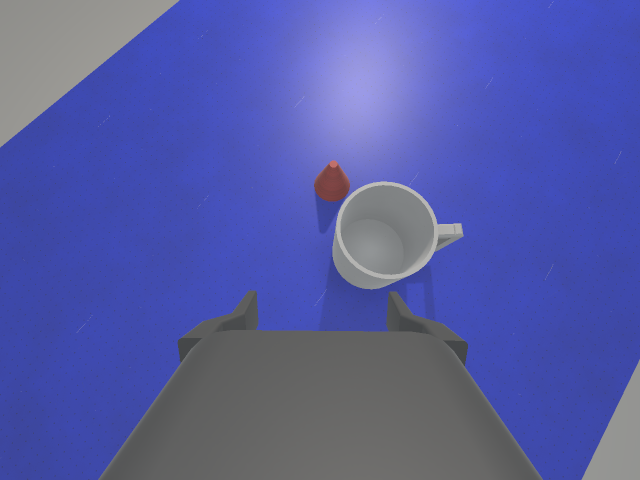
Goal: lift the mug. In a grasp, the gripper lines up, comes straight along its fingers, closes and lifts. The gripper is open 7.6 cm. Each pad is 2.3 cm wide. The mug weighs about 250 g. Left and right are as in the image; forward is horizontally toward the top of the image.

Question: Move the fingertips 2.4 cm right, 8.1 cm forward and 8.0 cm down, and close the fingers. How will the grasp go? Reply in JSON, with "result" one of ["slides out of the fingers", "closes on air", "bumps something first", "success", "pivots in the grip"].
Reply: {"result": "success"}
